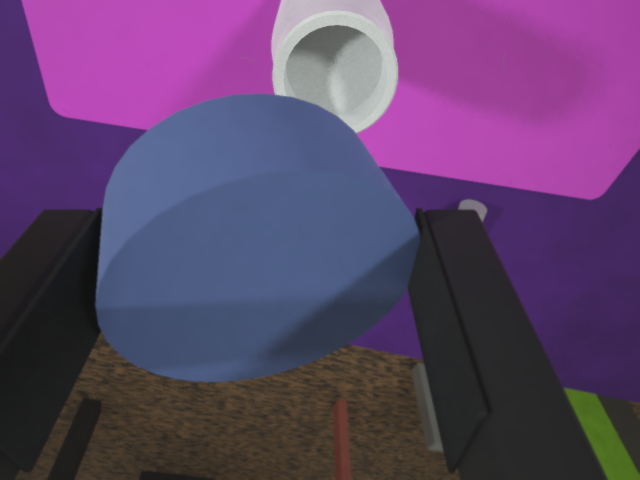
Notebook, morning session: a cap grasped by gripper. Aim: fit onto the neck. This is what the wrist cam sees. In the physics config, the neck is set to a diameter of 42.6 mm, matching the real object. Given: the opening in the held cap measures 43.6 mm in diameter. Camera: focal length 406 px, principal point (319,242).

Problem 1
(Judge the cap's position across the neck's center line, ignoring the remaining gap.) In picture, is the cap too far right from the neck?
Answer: No

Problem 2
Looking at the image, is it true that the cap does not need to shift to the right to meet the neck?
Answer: No

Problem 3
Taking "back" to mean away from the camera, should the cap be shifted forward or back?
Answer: back

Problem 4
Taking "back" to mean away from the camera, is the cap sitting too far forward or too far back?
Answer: too far forward

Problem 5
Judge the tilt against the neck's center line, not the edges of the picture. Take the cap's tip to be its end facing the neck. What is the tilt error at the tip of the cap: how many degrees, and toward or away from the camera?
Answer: 4° toward the camera

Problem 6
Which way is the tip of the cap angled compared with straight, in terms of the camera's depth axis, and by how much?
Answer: Toward the camera, 4°

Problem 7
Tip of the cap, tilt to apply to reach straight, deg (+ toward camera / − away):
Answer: -4°

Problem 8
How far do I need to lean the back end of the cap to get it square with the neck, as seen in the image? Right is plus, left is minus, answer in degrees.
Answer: -17°

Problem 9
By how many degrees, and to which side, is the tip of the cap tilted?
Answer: 17° to the left
